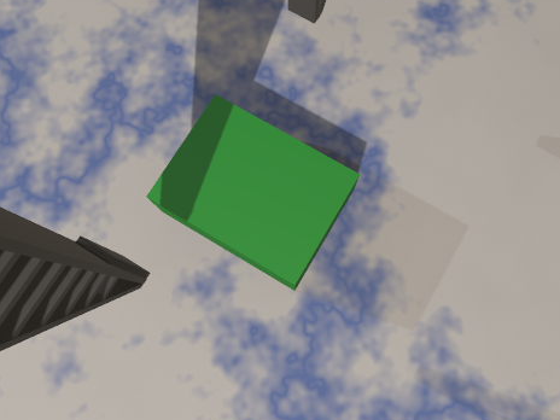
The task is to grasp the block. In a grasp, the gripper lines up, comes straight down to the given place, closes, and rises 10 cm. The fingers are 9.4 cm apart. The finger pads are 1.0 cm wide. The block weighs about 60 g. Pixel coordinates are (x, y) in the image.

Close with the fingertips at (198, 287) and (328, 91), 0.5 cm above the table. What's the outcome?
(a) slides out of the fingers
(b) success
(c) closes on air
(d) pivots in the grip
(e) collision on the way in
b
